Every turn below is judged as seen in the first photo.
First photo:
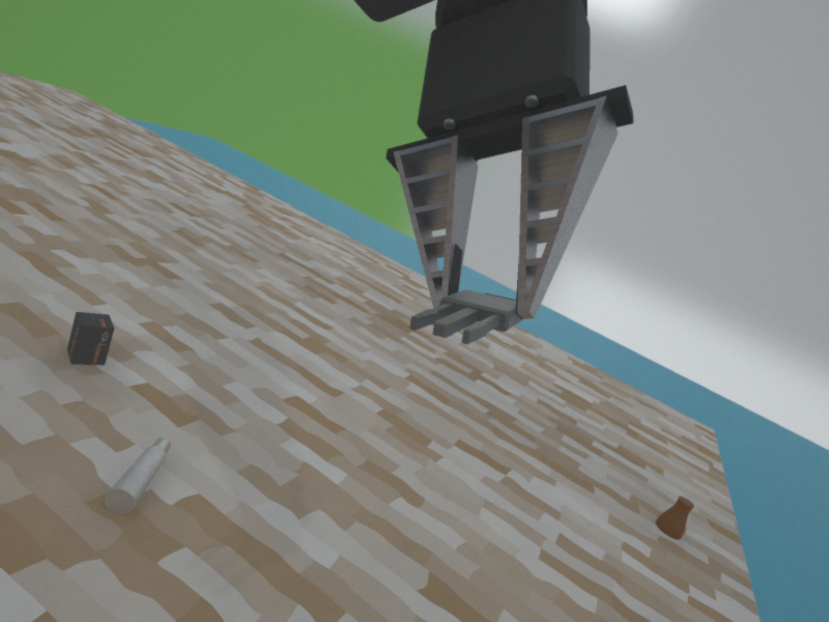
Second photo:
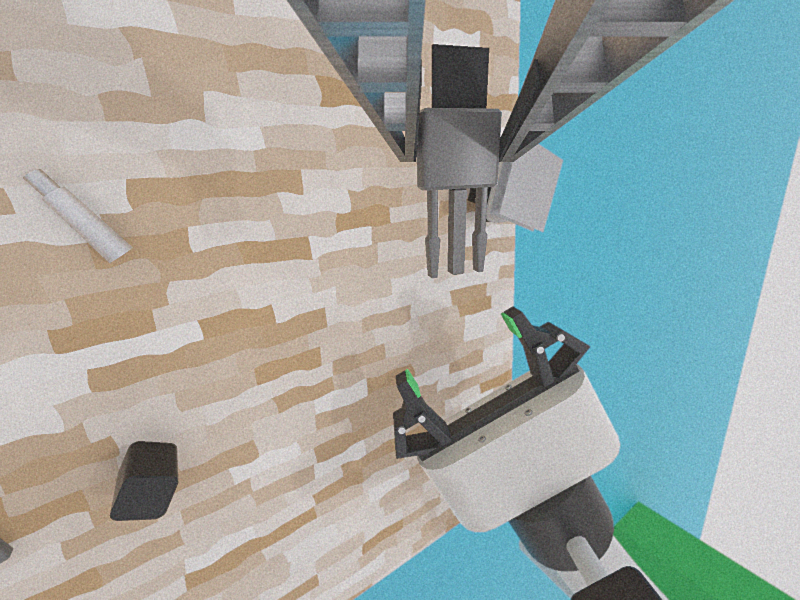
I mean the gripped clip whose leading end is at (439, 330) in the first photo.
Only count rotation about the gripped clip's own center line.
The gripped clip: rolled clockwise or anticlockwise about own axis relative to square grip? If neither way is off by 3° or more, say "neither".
clockwise

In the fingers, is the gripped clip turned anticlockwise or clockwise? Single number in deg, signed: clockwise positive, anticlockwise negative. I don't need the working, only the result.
18.0
